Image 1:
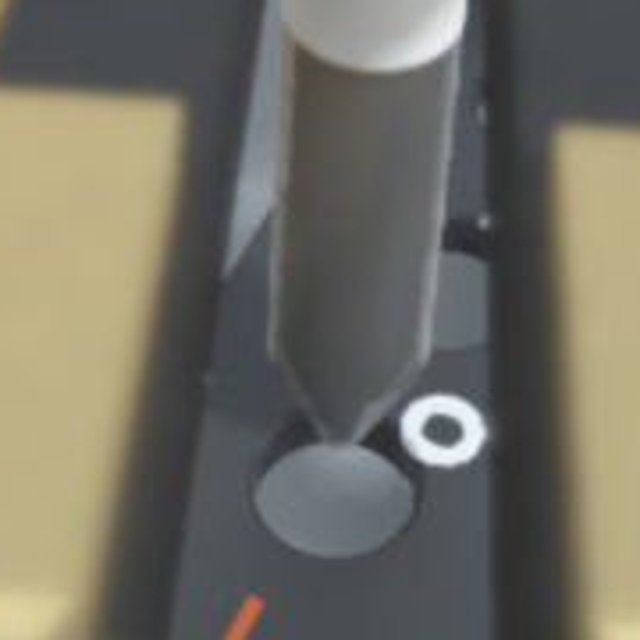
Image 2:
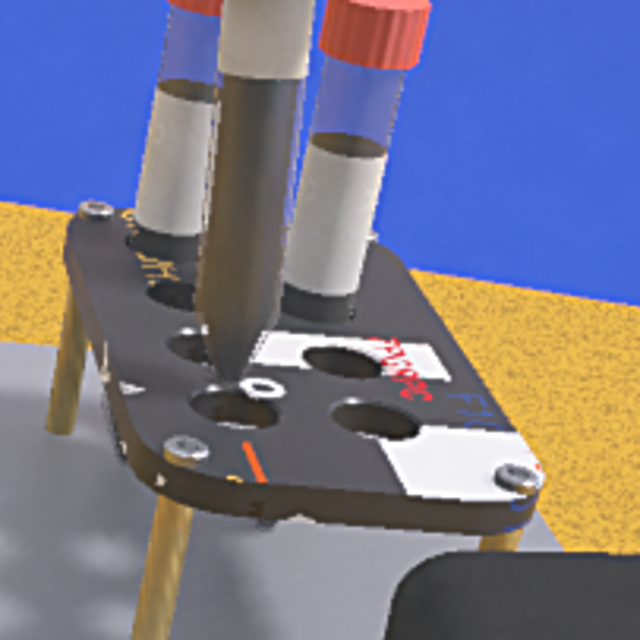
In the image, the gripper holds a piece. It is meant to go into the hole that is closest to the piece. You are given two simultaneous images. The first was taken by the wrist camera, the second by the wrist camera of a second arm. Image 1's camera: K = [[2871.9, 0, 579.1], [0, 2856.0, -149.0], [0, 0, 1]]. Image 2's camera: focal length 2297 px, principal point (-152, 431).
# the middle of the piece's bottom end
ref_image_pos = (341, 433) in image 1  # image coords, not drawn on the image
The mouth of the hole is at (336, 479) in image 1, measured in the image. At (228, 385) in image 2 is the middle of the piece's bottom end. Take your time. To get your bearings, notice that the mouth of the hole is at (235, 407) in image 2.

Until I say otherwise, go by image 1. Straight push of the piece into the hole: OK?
Not yet. Swing the piece's upper end 8.2 degrees closer to the camera, pivoting on its lower end. Move the piece 2.7 mm closer to the camera. Then guide it straight in.
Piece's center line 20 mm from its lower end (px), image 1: (355, 250)
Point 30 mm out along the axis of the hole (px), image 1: (354, 250)
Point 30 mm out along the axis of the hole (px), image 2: (277, 201)
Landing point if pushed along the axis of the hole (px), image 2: (225, 398)
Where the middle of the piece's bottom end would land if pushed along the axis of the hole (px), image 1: (340, 447)
